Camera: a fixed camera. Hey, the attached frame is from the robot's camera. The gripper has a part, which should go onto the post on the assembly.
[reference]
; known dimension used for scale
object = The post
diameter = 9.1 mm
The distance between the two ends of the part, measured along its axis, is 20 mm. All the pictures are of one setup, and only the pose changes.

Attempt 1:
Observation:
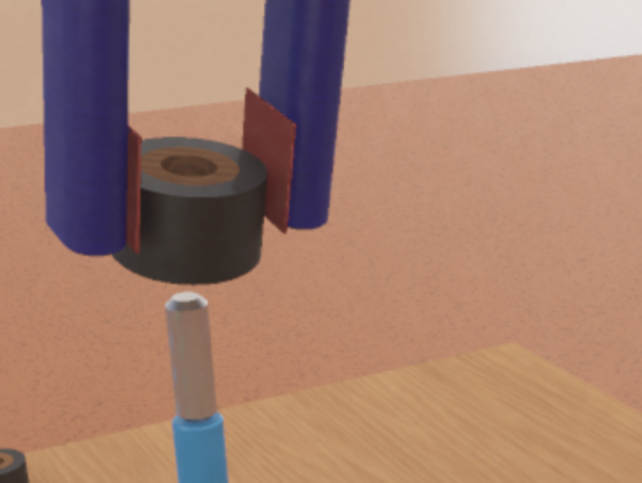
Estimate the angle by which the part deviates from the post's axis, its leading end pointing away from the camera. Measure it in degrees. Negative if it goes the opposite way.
+9.1
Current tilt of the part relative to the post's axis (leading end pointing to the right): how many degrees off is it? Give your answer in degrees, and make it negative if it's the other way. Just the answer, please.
-7.0
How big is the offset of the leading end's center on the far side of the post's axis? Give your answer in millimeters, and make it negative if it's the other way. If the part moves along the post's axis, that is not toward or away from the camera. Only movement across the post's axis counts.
+2
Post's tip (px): [185, 296]
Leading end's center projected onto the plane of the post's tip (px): [189, 293]

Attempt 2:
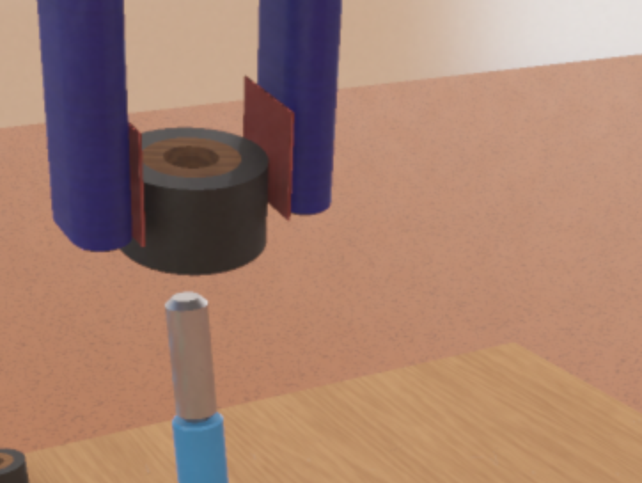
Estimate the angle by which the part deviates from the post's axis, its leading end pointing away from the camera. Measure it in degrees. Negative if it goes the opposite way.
+10.7
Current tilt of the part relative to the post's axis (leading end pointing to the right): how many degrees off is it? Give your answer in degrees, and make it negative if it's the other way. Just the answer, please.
-4.2
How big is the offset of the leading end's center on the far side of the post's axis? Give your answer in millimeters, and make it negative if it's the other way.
+6
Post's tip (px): [185, 296]
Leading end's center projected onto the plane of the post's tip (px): [196, 286]

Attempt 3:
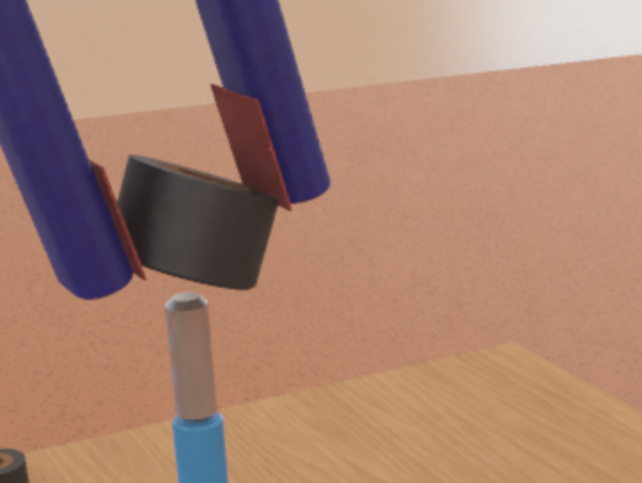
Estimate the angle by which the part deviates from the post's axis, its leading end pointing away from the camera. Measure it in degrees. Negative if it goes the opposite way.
-9.2
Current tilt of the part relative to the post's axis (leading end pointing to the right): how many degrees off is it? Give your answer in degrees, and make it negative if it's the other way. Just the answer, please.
-19.8
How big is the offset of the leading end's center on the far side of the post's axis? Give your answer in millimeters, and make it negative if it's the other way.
-3
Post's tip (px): [185, 296]
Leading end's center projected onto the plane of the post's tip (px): [184, 301]

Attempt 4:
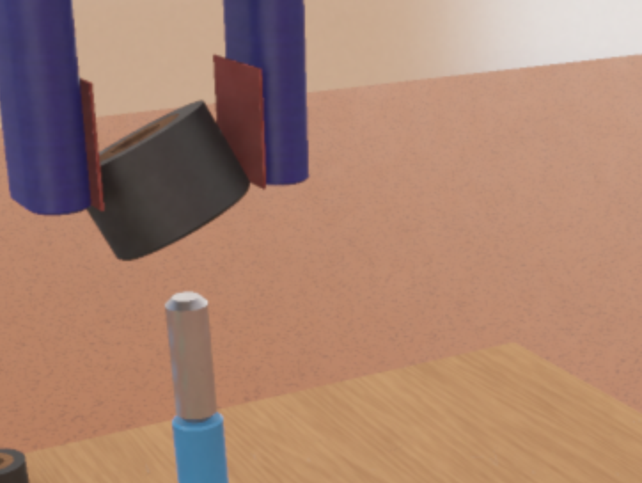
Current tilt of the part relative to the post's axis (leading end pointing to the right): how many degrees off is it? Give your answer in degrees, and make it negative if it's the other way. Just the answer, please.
+25.5
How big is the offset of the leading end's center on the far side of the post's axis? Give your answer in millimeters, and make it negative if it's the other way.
-1
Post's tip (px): [185, 296]
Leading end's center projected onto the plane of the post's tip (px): [192, 298]

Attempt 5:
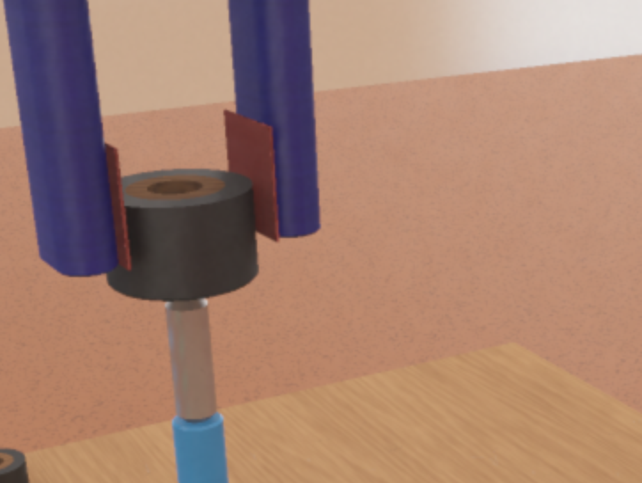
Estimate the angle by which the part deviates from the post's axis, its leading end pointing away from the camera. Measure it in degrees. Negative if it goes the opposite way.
0.0
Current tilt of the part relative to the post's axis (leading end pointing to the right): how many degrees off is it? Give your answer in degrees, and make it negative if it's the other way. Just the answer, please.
0.0
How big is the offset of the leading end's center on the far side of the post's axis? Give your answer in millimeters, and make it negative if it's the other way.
0
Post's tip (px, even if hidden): [185, 296]
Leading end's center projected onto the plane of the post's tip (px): [185, 296]

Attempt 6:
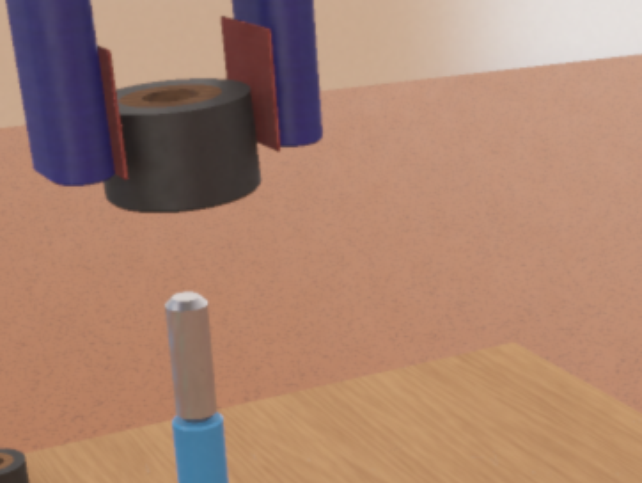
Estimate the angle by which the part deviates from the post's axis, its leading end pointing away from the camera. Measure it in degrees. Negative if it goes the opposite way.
+1.2
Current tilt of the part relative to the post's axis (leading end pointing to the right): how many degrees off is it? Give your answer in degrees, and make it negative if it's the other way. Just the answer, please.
+2.9
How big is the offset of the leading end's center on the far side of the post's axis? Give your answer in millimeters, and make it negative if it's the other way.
-1
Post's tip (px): [185, 296]
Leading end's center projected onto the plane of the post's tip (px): [194, 297]

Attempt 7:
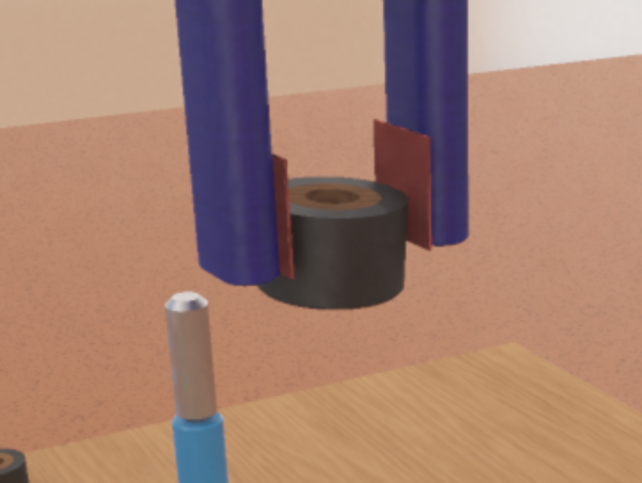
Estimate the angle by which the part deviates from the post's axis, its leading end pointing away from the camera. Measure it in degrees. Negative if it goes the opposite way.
+1.0
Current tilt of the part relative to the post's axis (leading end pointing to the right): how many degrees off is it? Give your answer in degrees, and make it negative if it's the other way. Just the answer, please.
-3.6
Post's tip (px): [185, 296]
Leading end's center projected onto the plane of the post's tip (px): [330, 292]

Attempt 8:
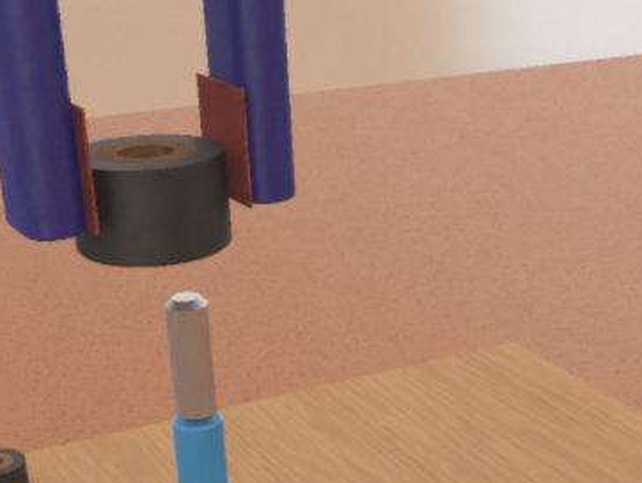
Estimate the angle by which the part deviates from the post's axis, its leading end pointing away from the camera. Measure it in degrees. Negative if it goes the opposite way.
0.0
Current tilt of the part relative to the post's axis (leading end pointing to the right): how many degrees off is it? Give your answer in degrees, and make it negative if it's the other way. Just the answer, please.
0.0
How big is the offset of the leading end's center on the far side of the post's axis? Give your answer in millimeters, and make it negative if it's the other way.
-2
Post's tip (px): [185, 296]
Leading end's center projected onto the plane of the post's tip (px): [161, 301]
